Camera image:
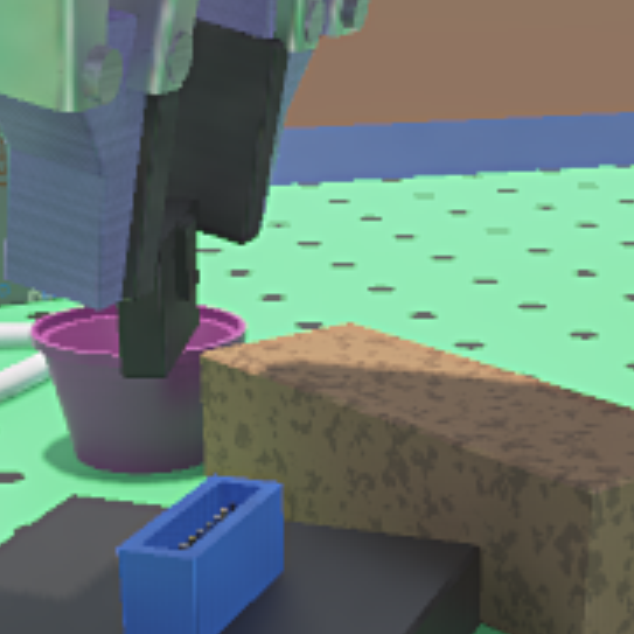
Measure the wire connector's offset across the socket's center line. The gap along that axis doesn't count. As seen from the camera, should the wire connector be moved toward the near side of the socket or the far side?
far
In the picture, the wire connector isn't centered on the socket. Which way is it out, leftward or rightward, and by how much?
Leftward, 4 mm
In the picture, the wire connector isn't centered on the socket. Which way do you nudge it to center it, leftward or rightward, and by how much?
Rightward, 4 mm
